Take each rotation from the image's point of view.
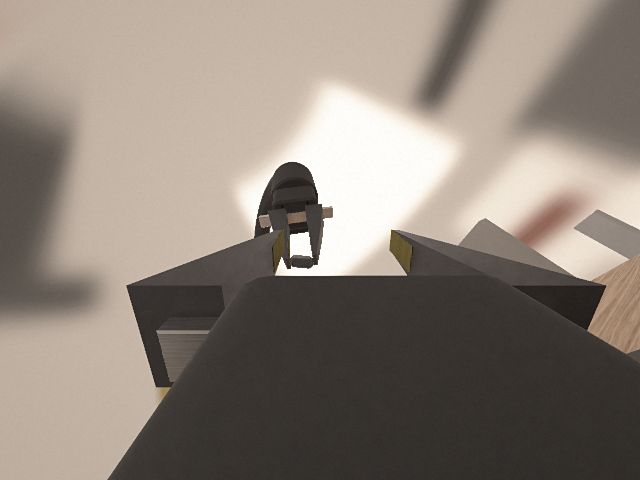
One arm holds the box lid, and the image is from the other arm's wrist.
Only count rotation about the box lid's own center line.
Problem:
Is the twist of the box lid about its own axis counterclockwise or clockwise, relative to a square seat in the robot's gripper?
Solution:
Clockwise
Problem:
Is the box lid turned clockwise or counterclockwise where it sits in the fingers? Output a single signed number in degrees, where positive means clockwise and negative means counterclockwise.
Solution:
15
